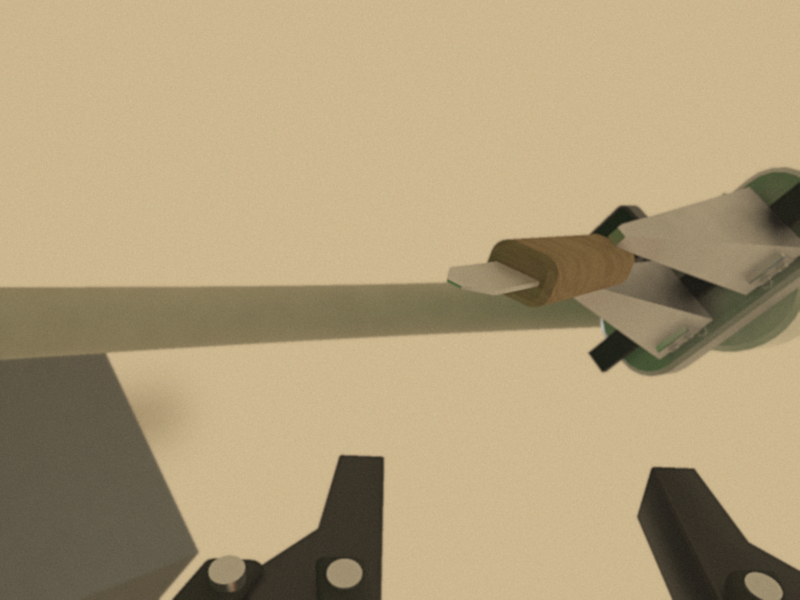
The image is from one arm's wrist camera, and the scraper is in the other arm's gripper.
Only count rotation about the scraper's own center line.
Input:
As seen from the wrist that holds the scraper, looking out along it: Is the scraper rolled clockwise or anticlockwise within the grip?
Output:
clockwise
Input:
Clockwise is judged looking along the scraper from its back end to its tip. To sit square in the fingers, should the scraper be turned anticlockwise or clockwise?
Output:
anticlockwise
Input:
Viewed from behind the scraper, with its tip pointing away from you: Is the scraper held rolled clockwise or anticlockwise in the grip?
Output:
clockwise
